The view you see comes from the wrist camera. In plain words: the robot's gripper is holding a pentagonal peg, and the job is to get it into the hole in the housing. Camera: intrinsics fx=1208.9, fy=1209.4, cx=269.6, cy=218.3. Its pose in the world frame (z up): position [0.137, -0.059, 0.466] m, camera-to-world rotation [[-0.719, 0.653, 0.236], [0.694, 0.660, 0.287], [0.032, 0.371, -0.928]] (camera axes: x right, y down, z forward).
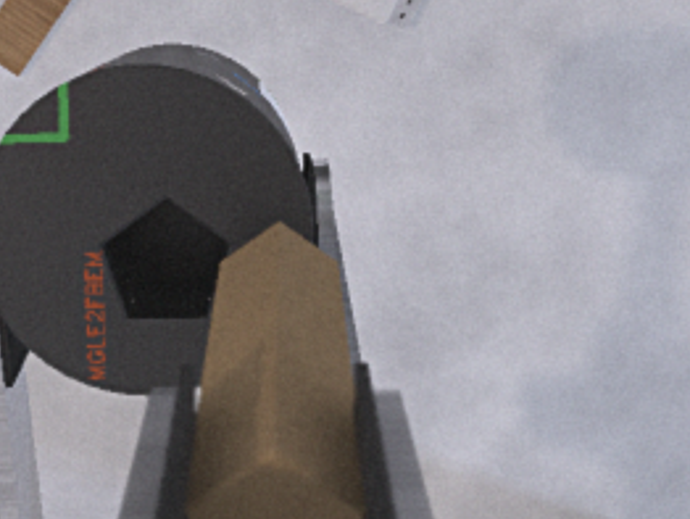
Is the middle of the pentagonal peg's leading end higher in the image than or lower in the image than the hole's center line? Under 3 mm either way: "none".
none
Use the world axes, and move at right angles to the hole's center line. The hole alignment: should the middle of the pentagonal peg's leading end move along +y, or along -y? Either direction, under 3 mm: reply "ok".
-y
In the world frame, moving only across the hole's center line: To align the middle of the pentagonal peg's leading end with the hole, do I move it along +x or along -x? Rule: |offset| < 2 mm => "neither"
+x
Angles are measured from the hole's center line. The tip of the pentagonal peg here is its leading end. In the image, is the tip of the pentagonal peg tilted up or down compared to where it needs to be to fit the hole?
up
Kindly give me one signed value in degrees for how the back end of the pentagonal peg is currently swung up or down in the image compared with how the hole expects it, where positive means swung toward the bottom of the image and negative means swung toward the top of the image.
+6°
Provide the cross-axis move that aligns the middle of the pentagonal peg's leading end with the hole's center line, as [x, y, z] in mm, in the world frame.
[12.2, -11.1, -0.1]
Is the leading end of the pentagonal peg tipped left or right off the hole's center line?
Right
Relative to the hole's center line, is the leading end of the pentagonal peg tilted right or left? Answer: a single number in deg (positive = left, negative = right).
-2
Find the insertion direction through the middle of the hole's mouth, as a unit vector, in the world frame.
[0.13, 0.15, -0.98]
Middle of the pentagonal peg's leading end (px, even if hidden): [279, 278]
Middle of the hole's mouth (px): [166, 266]
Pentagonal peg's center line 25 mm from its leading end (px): [278, 349]
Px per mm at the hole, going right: 6.8
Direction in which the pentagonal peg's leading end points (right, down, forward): [0.01, -0.29, 0.96]
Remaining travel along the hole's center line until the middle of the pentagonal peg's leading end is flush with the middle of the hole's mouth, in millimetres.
Unclear from nearly end-on: roughly 3 to 22 mm. A look from the side would help.
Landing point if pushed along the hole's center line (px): [277, 262]
